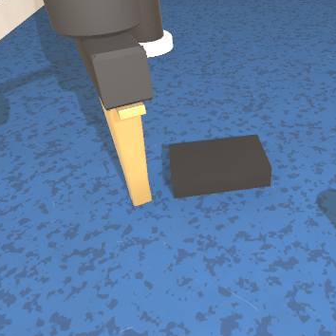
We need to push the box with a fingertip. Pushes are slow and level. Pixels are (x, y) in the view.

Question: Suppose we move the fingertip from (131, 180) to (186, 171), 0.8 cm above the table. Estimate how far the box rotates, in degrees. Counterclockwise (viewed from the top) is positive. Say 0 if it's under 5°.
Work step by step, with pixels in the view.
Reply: In the view, it goes mostly right.
The center of mass is at (218, 164).
The push's line passes through the center of mass.
Pushing right, through the center of mass, slides it with almost no turn.
Answer: 0
